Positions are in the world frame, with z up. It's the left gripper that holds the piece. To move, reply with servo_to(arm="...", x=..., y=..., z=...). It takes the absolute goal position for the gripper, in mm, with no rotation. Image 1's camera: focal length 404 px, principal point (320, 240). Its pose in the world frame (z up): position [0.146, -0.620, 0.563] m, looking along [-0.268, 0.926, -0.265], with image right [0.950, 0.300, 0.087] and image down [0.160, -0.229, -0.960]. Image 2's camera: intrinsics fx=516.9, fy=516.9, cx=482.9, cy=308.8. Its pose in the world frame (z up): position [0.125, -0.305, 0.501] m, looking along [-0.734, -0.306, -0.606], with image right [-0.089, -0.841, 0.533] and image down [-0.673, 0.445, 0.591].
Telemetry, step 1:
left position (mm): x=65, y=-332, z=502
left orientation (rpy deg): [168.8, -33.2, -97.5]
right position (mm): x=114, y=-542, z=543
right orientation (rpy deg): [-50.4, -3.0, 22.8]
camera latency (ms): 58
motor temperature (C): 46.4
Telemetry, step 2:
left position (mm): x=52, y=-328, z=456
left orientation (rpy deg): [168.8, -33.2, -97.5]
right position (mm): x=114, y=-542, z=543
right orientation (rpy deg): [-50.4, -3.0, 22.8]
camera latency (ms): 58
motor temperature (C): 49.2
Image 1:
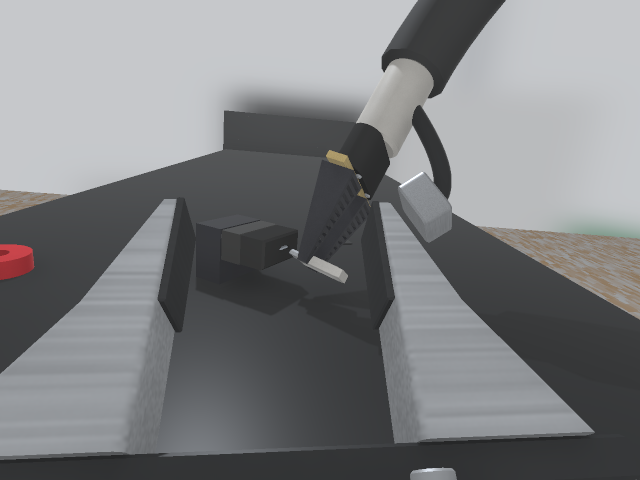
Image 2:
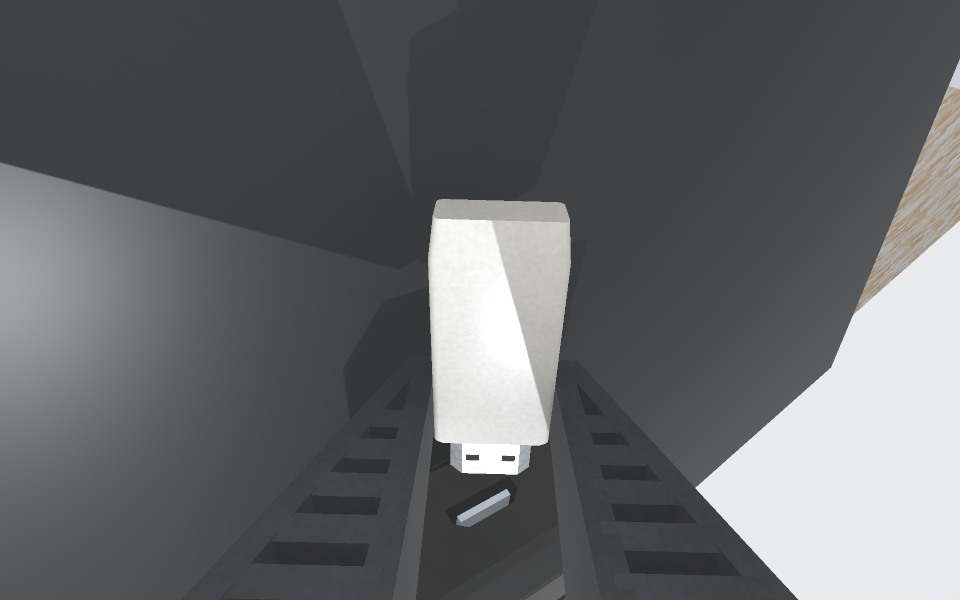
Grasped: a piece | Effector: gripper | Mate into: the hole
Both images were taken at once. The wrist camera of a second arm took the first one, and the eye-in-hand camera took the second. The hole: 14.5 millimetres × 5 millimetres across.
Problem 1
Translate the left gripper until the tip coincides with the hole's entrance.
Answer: servo_to(arm="left", x=43, y=-325, z=458)

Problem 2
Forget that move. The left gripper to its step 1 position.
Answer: servo_to(arm="left", x=65, y=-332, z=502)
